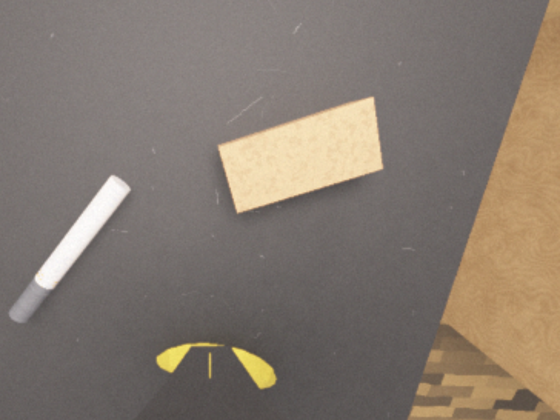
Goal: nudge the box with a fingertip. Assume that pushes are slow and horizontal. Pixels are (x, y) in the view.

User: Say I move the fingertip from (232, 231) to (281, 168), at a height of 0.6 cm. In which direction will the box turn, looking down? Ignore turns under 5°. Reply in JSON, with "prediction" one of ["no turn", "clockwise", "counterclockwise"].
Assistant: {"prediction": "clockwise"}
